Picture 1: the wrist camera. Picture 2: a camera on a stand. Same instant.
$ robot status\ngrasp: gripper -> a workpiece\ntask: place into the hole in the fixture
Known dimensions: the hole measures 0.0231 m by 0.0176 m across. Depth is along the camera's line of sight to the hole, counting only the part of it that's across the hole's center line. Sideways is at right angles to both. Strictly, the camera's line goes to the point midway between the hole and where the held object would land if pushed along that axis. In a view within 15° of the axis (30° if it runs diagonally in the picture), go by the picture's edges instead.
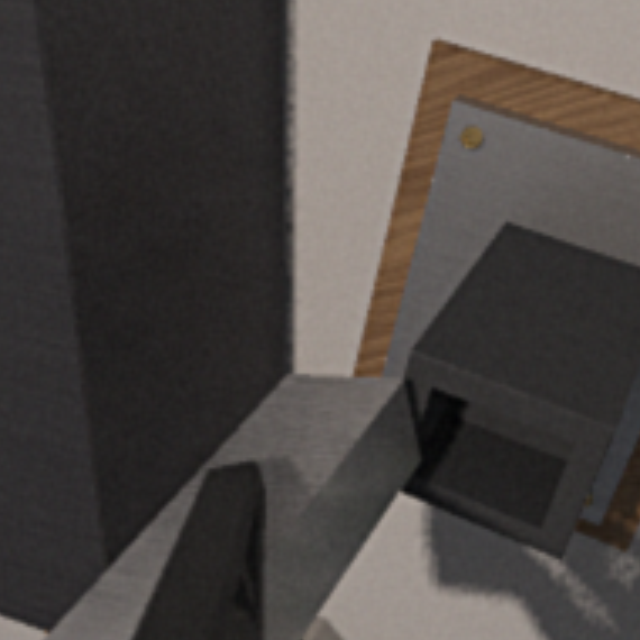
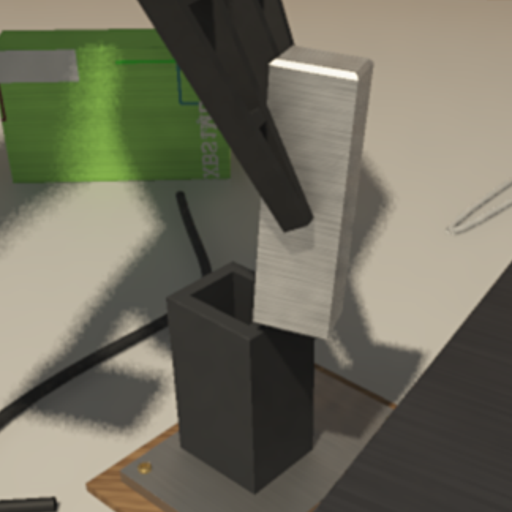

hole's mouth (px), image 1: x=486, y=458
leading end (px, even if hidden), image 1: x=356, y=413
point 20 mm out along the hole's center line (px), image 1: x=448, y=532
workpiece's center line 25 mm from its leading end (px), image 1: x=283, y=506
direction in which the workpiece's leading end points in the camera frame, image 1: [0.47, -0.51, 0.73]
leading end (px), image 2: x=298, y=319
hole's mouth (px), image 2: x=240, y=297
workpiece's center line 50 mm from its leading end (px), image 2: x=315, y=141
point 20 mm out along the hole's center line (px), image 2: x=238, y=234
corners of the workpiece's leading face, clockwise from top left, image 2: x=273, y=300, x=337, y=315, x=324, y=339, x=257, y=323
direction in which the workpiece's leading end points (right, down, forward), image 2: [-0.08, 0.83, 0.55]
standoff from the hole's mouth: 2 mm
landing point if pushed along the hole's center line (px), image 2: x=298, y=325
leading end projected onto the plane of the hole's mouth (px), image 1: x=361, y=407

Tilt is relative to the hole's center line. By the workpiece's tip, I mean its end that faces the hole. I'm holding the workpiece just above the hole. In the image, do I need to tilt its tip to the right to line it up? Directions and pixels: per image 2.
Yes

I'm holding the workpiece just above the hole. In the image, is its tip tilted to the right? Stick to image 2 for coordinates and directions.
No

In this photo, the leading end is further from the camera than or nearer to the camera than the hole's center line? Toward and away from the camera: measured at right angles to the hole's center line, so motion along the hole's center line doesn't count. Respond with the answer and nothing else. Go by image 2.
nearer

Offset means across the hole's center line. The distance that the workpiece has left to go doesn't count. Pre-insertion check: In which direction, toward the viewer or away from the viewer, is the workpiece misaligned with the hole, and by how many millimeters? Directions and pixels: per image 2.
Toward the viewer, 15 mm

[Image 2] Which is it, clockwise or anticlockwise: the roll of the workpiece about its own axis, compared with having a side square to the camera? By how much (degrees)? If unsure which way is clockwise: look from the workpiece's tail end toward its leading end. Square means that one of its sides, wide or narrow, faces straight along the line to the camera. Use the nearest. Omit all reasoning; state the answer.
clockwise, 15°

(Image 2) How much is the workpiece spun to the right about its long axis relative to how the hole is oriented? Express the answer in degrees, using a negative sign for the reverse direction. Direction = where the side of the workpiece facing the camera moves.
23

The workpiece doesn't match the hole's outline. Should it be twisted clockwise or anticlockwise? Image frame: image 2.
clockwise

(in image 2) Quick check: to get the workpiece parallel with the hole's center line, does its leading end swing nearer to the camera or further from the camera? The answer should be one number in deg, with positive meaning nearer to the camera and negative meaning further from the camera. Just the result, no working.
-1

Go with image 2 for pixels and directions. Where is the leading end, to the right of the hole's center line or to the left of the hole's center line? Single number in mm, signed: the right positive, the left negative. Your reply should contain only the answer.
16

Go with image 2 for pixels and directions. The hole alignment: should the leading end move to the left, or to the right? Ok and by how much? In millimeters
left, 16 mm

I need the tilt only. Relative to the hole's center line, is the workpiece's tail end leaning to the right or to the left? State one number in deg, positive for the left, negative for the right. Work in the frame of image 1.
1
